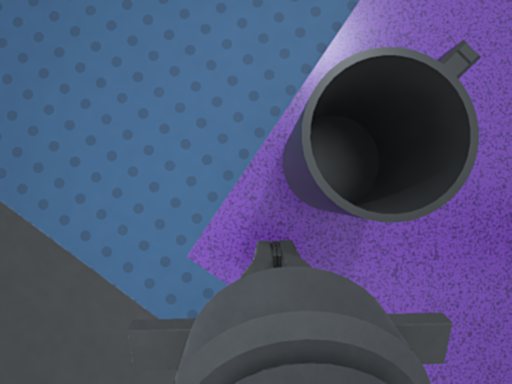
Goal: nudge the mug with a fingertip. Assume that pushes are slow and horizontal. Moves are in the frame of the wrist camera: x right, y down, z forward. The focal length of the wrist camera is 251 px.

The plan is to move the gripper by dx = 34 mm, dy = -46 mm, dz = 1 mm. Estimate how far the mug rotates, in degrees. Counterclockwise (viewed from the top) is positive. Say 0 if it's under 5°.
0

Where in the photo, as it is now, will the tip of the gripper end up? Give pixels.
[328, 180]

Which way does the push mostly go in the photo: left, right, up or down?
up

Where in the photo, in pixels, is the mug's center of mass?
[356, 146]

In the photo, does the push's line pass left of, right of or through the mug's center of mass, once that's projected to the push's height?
Through it

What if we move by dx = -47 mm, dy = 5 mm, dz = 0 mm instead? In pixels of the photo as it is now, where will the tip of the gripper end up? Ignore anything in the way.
[200, 262]
